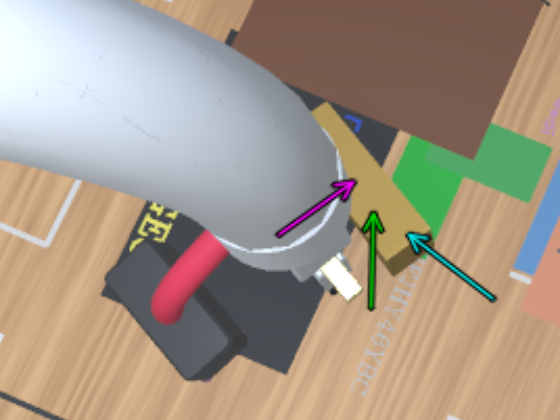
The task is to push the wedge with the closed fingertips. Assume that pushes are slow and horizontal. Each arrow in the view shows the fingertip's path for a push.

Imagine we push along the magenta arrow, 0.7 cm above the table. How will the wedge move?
It slides, and turns clockwise by about 25° (seen from above).
